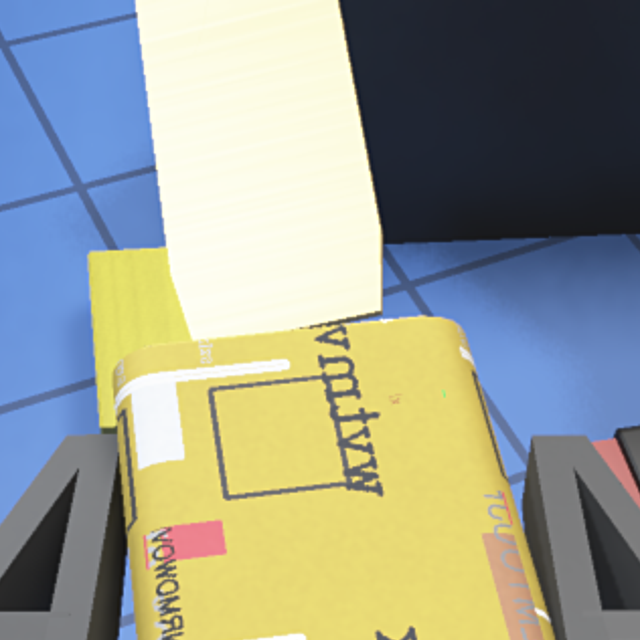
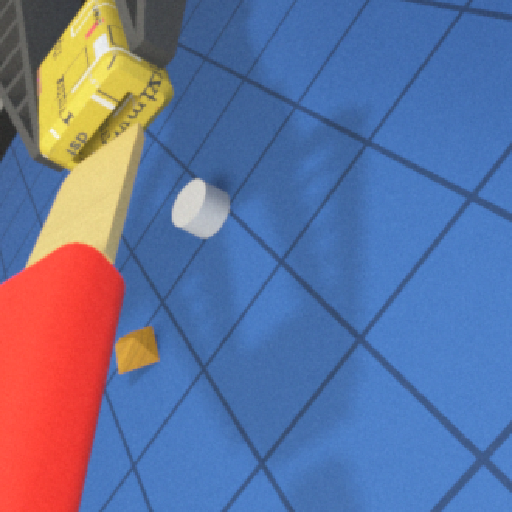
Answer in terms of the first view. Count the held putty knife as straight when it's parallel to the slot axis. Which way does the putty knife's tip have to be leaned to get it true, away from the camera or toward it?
Toward

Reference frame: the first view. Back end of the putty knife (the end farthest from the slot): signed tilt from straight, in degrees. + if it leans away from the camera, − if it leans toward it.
-15.8°
